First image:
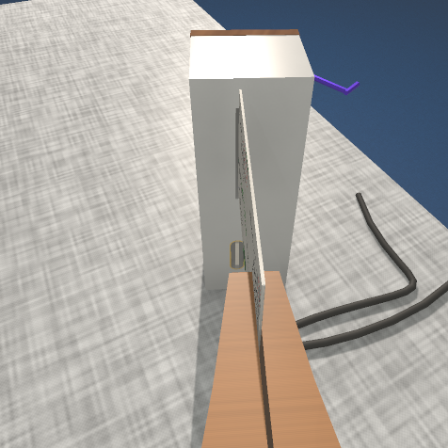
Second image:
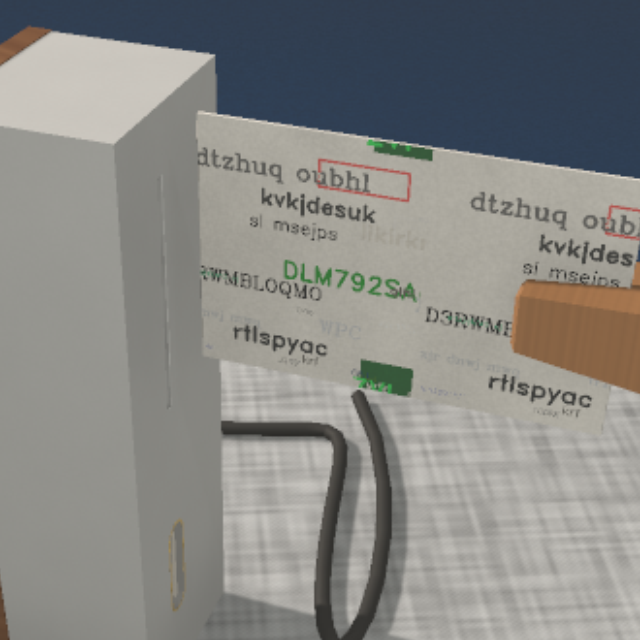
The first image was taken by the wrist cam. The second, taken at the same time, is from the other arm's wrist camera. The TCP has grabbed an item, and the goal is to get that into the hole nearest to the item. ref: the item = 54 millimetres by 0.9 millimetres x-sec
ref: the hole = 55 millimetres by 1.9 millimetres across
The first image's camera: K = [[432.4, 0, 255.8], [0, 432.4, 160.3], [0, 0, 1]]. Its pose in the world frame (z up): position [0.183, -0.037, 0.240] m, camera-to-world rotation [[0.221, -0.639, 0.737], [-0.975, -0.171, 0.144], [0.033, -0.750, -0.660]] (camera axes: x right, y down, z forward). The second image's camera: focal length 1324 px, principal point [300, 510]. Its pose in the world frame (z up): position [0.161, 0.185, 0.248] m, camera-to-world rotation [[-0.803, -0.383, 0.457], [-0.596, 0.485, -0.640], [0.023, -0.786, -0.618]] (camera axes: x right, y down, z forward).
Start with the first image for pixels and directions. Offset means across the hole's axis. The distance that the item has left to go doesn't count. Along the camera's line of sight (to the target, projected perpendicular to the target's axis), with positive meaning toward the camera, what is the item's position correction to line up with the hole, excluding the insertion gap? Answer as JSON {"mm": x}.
{"mm": -15.1}
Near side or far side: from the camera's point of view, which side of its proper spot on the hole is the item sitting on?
Near side
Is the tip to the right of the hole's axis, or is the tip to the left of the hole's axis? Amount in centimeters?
0.13 cm right
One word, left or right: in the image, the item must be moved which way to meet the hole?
left
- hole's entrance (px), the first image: [237, 158]
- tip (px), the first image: [239, 143]
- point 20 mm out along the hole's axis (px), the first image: [240, 188]
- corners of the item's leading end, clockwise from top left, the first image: [239, 92], [241, 92], [239, 186], [238, 186]
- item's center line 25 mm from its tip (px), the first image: [243, 185]
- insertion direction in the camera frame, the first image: [-0.09, -0.66, 0.75]
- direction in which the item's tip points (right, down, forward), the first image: [-0.09, -0.66, 0.75]
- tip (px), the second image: [200, 240]
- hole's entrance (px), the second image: [165, 299]
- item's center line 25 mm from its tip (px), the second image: [317, 261]
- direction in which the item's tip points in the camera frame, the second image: [-0.95, -0.21, 0.24]
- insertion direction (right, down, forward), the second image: [-0.95, -0.21, 0.24]
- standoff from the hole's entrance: 0.83 cm
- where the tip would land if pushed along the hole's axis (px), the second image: [162, 234]
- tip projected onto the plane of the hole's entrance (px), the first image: [238, 132]
